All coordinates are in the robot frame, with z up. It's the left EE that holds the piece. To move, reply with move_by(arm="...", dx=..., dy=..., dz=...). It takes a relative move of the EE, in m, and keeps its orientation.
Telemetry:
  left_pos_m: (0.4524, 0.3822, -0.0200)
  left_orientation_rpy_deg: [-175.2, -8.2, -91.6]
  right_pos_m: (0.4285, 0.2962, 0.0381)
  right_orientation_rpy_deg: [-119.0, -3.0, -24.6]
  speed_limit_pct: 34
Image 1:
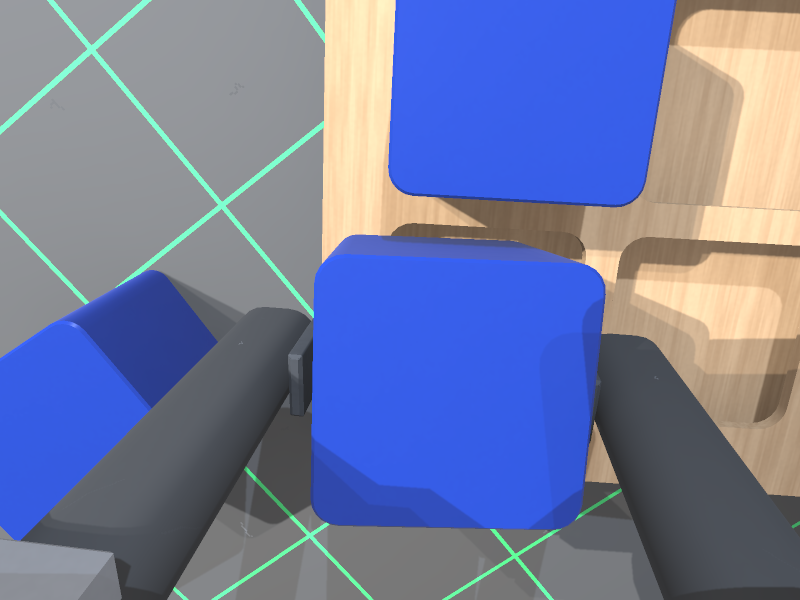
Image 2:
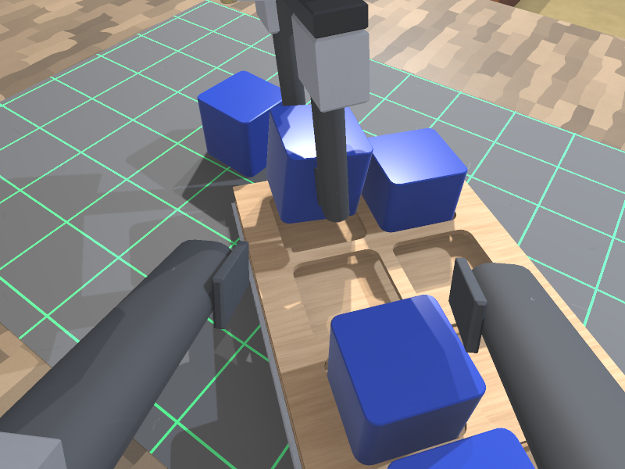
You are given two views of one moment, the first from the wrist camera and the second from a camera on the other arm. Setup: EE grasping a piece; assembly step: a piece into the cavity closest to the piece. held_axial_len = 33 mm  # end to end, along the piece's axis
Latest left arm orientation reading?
[-175.2, -8.2, -91.6]

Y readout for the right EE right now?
0.2962

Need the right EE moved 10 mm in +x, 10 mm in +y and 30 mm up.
move_by(arm="right", dx=0.0100, dy=0.0100, dz=0.0300)
